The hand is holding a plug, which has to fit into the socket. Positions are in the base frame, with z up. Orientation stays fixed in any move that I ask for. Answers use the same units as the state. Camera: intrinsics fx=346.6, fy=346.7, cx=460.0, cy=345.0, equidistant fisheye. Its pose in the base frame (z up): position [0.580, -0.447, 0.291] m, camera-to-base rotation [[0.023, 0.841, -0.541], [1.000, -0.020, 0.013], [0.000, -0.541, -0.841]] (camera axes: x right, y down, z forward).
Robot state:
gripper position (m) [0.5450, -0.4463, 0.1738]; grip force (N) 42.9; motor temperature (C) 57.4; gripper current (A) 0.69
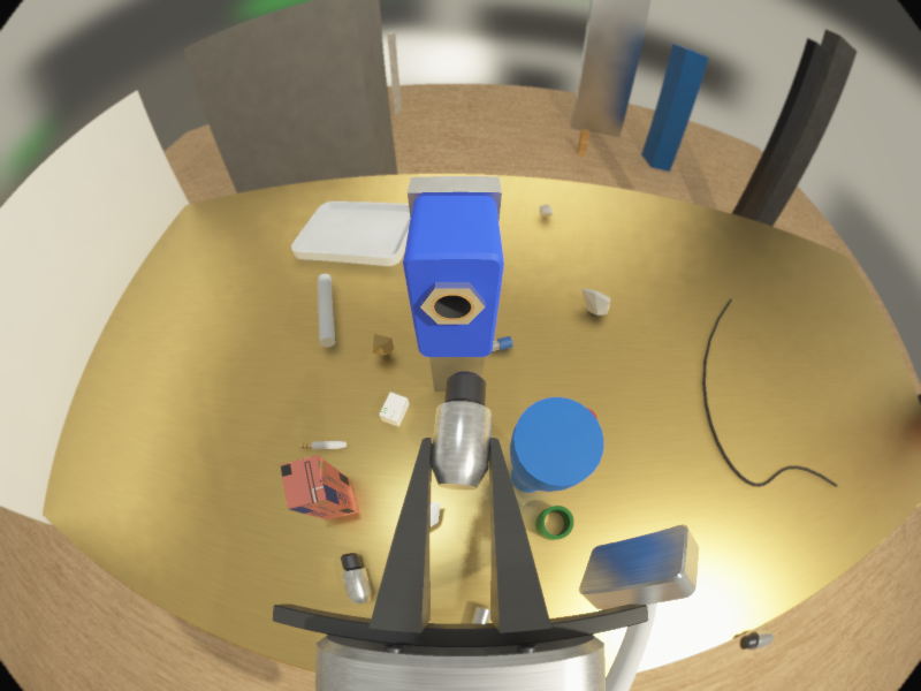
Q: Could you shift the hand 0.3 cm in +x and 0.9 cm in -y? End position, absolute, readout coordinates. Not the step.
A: [0.5480, -0.4553, 0.1738]
